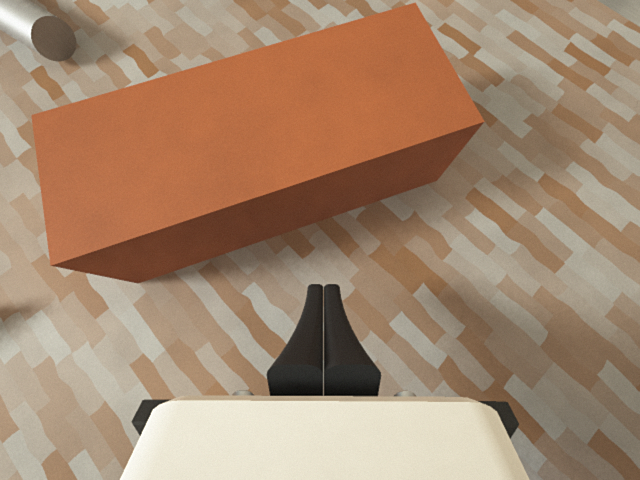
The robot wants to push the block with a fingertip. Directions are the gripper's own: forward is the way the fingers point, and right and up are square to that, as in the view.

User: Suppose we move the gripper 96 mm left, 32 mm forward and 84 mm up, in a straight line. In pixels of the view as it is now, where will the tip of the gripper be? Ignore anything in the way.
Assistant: (27, 28)

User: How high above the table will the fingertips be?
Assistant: 74 mm

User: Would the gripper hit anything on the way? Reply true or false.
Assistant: true
